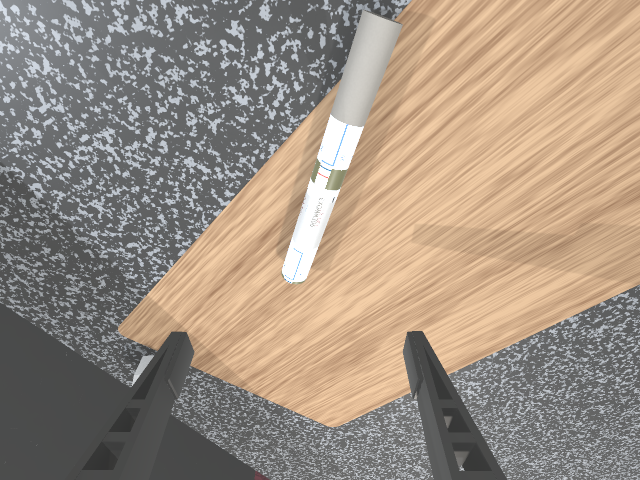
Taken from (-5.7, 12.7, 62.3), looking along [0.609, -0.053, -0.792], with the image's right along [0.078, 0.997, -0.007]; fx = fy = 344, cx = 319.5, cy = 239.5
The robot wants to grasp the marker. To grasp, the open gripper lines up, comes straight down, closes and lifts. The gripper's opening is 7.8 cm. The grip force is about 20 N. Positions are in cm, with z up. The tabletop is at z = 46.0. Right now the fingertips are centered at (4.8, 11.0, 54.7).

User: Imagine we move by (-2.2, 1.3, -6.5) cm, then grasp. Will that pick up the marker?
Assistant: No

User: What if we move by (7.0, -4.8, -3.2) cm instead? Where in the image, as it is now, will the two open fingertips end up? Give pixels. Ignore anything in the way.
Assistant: (163, 372) and (299, 372)

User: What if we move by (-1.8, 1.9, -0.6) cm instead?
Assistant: (234, 293) and (461, 292)
